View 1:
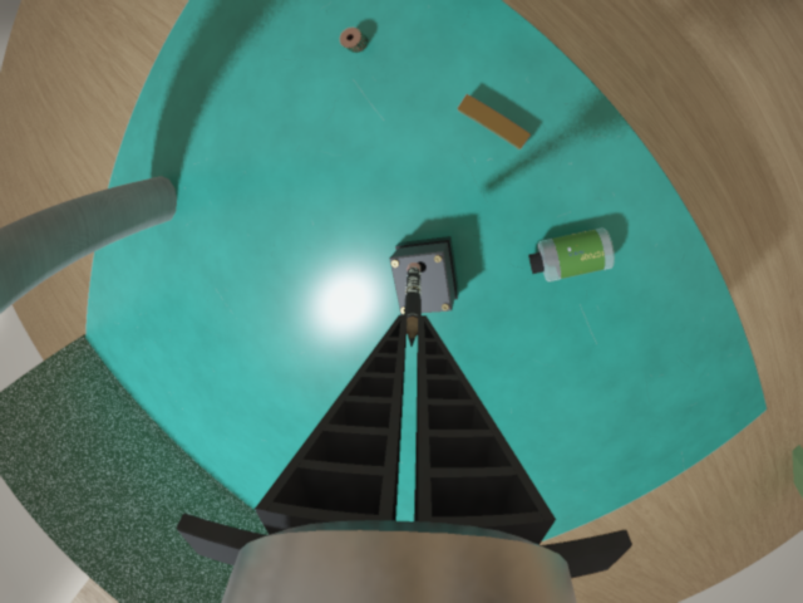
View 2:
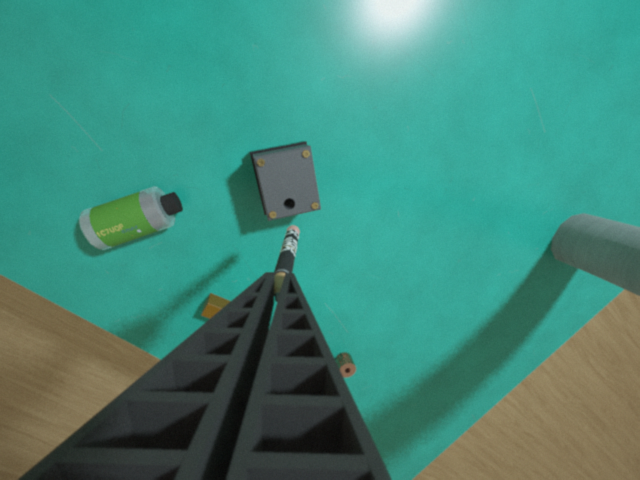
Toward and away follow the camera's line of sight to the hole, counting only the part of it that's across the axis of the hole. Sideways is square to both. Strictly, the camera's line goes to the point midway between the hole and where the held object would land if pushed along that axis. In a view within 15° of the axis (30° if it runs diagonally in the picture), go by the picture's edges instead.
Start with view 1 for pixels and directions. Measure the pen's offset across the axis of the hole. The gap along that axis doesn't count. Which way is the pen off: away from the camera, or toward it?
toward
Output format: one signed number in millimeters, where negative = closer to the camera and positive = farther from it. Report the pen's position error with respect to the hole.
-12
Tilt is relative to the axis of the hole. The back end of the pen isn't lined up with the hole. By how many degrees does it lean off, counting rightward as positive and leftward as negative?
+10°
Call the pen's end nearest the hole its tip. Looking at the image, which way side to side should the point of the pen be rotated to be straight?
Right
